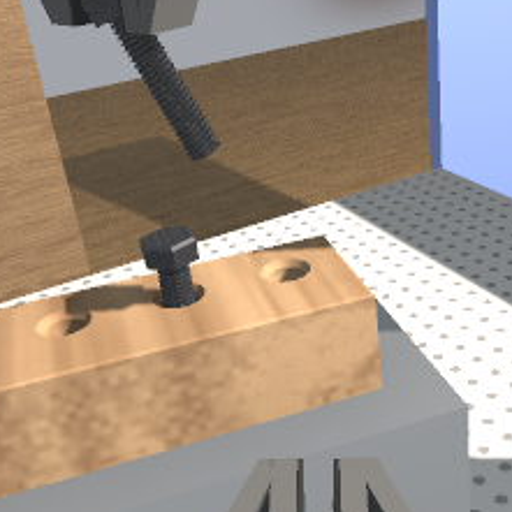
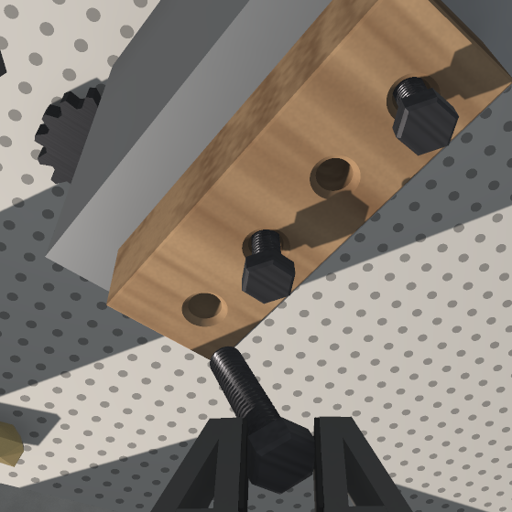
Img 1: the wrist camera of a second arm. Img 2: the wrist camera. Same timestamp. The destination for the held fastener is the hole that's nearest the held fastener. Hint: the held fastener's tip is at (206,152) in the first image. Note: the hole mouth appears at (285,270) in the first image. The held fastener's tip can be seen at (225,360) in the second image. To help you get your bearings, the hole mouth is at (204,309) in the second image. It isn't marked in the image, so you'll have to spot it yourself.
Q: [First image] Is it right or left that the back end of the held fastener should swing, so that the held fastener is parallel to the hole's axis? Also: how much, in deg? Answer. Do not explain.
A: 21° right
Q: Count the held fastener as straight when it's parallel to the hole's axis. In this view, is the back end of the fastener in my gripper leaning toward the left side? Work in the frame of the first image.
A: Yes
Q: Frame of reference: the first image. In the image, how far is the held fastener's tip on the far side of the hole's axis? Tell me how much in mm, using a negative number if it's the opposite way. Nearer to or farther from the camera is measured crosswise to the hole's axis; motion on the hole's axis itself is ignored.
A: -5.4
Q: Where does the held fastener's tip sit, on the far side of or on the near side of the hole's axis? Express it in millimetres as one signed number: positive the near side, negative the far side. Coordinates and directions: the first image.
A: 5.4
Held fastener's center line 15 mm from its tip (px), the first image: (158,72)
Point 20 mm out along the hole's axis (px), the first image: (272,171)
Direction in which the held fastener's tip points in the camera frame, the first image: [0.43, 0.78, 0.45]
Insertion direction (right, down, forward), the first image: [0.08, 0.88, 0.48]
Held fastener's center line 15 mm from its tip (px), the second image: (252,407)
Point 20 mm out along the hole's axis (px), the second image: (201,377)
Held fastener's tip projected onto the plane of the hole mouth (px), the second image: (226,267)
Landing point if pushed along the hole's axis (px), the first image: (229,291)
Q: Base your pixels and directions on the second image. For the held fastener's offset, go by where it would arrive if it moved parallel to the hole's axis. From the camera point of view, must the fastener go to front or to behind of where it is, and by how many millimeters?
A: To behind, 11.4 mm
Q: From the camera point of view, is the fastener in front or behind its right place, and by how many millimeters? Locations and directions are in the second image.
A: In front, 11.4 mm
